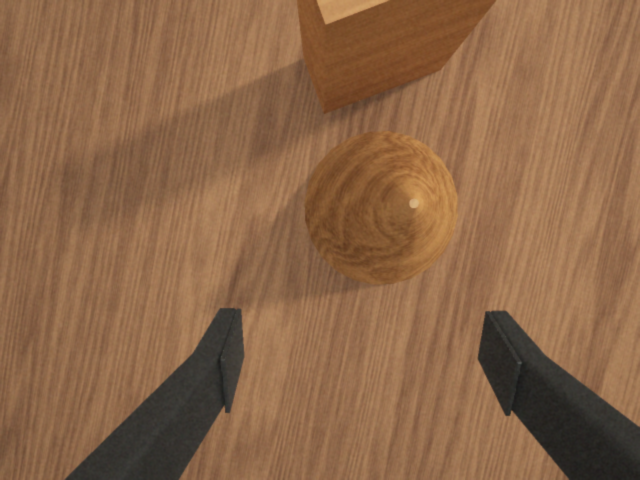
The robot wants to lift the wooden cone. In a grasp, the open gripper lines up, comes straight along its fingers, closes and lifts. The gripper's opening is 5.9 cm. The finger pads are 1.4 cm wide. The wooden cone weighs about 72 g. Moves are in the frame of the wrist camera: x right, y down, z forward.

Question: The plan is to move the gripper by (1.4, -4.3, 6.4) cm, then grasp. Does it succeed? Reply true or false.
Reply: true
